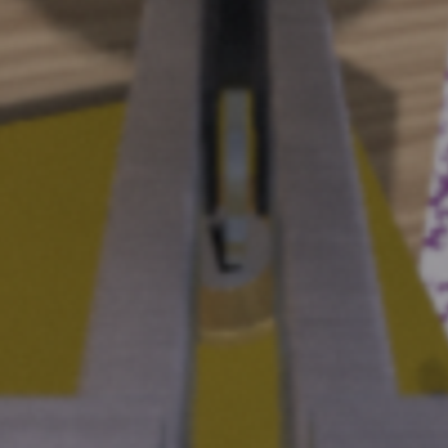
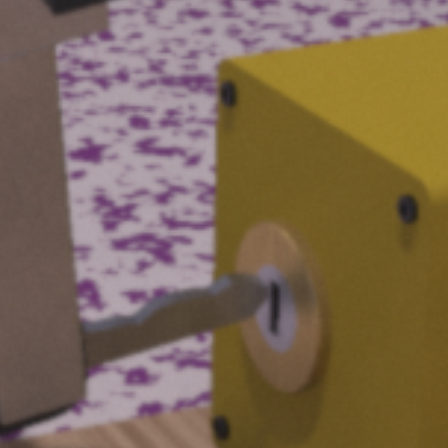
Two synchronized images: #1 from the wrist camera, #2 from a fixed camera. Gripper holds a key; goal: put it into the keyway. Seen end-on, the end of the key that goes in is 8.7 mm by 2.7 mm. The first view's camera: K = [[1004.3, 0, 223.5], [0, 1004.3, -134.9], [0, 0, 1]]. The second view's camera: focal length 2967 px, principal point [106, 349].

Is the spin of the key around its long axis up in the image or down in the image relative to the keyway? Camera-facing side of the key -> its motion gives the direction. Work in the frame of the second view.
down
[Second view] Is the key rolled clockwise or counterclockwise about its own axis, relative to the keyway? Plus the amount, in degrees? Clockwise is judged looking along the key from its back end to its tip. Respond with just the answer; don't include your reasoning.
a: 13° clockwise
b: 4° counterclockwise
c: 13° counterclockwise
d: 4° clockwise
a
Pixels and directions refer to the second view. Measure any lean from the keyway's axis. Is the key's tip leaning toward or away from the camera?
It's leaning toward the camera.
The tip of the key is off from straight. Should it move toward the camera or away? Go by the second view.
away
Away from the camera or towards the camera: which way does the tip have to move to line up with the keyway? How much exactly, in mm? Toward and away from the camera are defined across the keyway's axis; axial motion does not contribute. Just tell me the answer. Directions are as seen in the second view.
away, 0.5 mm
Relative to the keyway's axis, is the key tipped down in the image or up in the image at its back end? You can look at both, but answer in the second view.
down
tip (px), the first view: [236, 257]
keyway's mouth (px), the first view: [223, 246]
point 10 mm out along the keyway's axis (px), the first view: [220, 200]
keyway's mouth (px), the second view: [274, 308]
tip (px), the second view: [264, 287]
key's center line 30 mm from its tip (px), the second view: [98, 339]
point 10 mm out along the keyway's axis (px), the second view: [221, 318]
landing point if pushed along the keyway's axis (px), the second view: [271, 286]
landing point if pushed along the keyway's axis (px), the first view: [236, 264]
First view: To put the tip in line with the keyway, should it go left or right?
left
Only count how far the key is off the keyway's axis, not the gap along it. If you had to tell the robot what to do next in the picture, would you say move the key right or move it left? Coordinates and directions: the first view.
I'd say move it left.
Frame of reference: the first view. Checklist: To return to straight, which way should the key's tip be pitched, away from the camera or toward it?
The tip should be pitched 10° away from the camera.
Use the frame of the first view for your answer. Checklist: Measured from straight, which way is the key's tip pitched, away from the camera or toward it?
The tip is pitched 10° toward the camera.
